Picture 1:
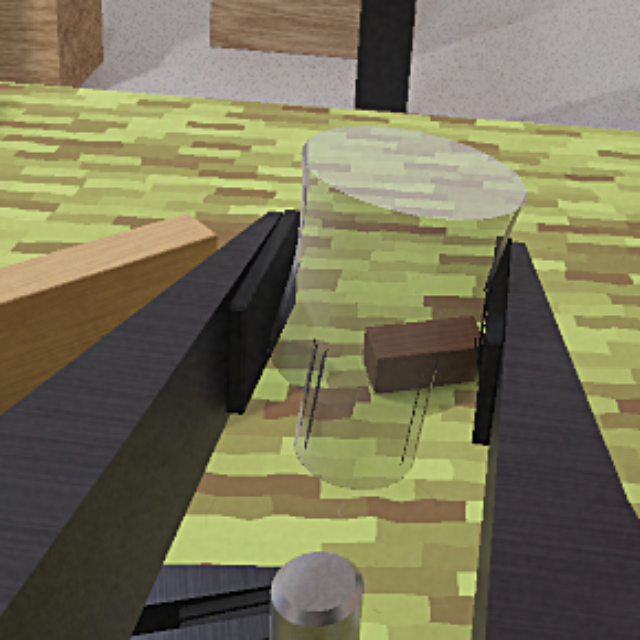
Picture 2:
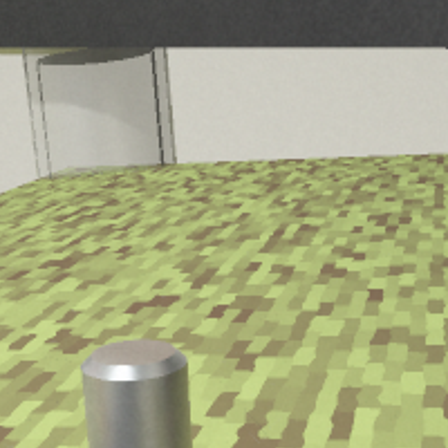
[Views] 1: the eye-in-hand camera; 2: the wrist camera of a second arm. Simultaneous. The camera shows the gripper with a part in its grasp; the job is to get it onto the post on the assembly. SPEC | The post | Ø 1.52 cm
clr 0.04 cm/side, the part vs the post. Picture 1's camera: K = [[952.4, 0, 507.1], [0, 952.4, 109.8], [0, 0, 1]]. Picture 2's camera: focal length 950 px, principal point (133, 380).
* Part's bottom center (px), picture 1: (354, 449)
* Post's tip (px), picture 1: (318, 580)
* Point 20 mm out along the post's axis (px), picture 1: (324, 485)
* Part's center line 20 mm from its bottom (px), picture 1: (378, 341)
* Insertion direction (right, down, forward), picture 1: [-0.12, 0.93, 0.36]
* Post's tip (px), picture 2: (133, 352)
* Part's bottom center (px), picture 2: (107, 173)
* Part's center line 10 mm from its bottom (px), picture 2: (99, 98)
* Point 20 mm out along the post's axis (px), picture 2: (122, 211)
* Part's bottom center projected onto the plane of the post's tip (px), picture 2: (120, 342)
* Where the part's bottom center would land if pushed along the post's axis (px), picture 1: (345, 565)
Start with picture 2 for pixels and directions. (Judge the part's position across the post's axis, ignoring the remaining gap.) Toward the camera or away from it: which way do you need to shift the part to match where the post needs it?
Toward
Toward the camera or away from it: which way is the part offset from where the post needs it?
Away
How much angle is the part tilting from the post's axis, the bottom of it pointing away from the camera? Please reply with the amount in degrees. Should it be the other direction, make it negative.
-8
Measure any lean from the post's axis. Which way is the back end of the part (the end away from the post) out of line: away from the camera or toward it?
Away from the camera
